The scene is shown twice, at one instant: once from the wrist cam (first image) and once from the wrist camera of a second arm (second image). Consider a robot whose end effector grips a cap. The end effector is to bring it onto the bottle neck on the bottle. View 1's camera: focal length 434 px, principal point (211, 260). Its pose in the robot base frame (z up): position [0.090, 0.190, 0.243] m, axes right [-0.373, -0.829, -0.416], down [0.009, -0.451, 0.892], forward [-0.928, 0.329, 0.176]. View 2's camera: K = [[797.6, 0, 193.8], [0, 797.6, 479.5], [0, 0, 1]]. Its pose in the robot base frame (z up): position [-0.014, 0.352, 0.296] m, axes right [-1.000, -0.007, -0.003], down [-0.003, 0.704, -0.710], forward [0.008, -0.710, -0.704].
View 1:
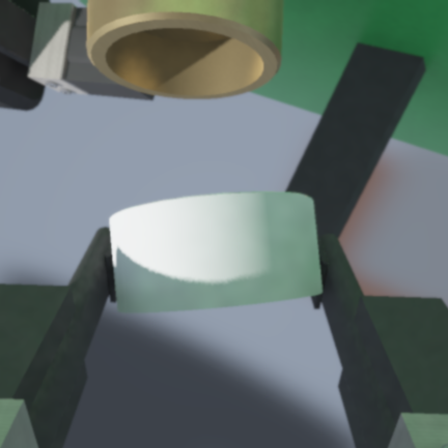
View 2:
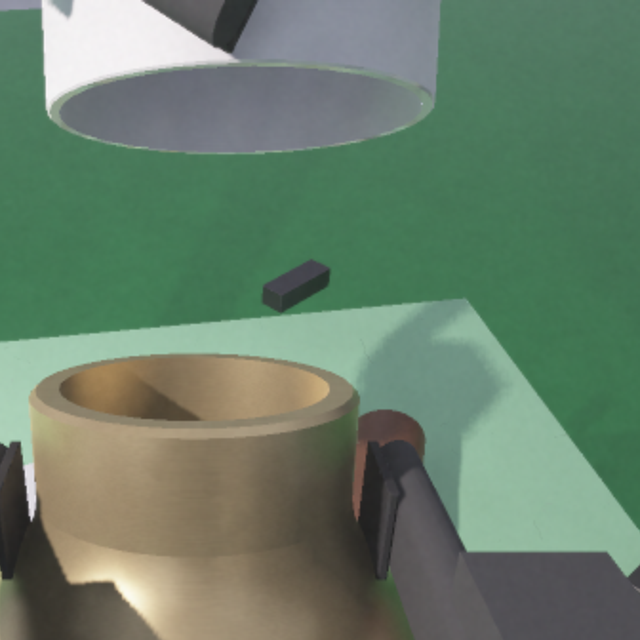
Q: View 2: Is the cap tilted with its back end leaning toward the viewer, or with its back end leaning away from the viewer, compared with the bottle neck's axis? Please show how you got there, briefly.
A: If it were straight, the cap would be seen about 94° from end-on
It's seen about 102° from end-on
Its back end leans 102 - 94 = 8° away from the viewer, so its leading end points toward the viewer
=> away

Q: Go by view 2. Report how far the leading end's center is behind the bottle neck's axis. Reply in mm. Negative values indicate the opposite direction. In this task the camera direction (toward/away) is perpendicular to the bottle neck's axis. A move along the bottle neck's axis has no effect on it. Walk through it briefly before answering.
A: View 2: leading end at (238, 118), bottle neck at (194, 384)
View 1: leading end at (211, 212), bottle neck at (185, 67)
Let g be the gap along the axis, d the offset away from view 2's camera, and s the offset to the right in view 2
s ≈ 6.1 mm
In view 2 it looks 37.6 mm out along the axis: 0.97 g + 0.23 d - 0.01 s = 37.6
In view 1 it looks 8.3 mm across the axis (right is positive): 0.91 d + 0.42 s = 8.3
Solving: g = 37.3 mm, d = 6.3 mm
=> +6.3

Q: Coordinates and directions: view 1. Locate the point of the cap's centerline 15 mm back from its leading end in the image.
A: (216, 267)

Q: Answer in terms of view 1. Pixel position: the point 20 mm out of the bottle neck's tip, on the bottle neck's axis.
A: (182, 144)

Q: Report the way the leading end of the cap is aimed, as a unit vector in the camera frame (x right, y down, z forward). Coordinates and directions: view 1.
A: [-0.09, -0.99, 0.04]

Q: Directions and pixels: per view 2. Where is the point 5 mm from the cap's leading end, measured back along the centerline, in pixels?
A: (238, 80)

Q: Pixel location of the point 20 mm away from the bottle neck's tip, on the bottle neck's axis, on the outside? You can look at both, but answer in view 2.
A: (194, 246)

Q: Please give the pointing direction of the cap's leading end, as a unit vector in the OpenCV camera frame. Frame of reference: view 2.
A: [0.01, 0.98, 0.21]

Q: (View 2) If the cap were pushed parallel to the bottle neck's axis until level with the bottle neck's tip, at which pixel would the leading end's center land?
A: (234, 375)

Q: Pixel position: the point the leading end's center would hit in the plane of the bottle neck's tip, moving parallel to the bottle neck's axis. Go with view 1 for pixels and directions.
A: (216, 74)

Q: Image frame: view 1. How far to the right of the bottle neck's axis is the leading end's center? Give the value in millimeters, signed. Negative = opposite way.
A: +8.2

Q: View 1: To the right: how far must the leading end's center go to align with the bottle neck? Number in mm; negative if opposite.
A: -8.2
